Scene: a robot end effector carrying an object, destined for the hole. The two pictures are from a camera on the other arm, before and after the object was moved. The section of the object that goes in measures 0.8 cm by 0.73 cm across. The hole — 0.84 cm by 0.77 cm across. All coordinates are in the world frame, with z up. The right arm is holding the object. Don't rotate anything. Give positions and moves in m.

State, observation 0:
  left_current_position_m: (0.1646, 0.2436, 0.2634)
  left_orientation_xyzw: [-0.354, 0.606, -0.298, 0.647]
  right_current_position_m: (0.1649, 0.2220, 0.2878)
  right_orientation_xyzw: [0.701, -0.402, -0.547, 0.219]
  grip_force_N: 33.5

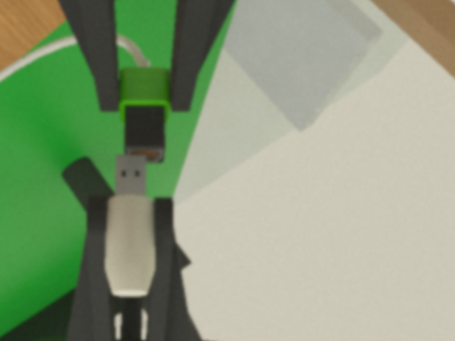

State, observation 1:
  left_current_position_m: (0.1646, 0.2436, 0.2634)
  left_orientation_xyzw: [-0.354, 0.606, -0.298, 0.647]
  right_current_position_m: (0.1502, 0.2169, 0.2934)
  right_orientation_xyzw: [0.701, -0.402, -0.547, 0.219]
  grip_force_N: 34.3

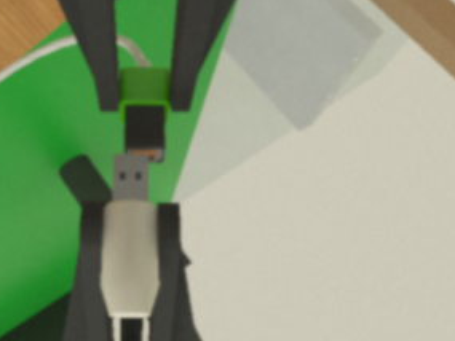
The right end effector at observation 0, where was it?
(0.1649, 0.2220, 0.2878)
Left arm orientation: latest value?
[-0.354, 0.606, -0.298, 0.647]
